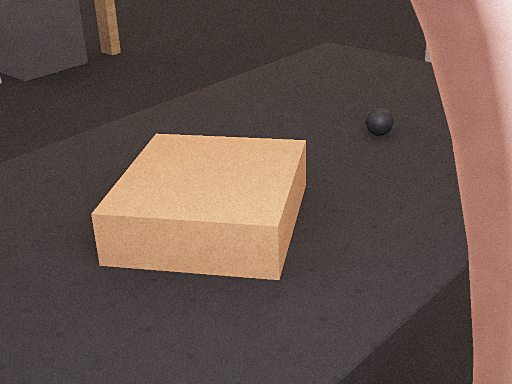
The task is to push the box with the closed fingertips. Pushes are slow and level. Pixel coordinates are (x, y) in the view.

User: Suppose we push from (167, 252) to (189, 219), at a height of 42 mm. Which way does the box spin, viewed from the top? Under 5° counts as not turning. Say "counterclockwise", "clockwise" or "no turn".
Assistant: no turn
